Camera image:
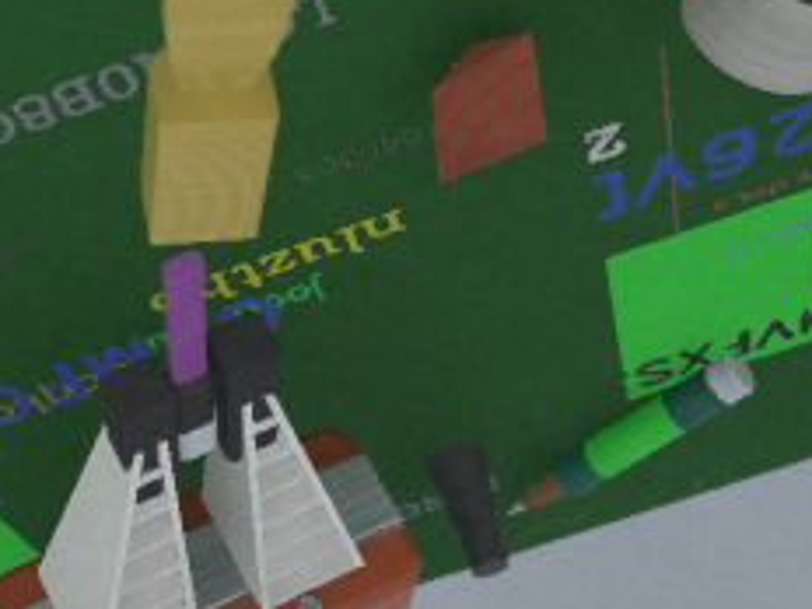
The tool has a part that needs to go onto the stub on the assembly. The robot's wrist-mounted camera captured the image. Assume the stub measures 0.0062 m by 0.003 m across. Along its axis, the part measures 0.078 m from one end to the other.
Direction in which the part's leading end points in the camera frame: [-0.11, 0.49, 0.87]
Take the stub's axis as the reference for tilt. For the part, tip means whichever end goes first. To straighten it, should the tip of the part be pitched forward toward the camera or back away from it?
The tip should be pitched back away from the camera.
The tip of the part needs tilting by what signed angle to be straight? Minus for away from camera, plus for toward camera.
-2°
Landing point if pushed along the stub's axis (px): (205, 382)
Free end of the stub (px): (182, 264)
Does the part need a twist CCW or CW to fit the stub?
It needs an 18° twist CCW.
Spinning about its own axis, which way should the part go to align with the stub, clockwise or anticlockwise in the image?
It should go anticlockwise.
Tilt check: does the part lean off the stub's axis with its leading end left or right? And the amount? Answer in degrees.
Left, 5°
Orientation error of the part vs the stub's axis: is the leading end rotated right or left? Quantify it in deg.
Left, 5°
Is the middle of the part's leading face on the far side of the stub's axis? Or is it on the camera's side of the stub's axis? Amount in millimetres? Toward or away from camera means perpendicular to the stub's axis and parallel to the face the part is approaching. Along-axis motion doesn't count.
Camera's side, 19 mm
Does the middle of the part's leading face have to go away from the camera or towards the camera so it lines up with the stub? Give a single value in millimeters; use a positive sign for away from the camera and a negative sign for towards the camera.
19
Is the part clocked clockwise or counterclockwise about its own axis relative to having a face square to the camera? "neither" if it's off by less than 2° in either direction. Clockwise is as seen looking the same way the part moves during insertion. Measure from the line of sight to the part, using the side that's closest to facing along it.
Counterclockwise
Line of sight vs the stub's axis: 31°
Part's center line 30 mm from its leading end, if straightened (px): (192, 39)
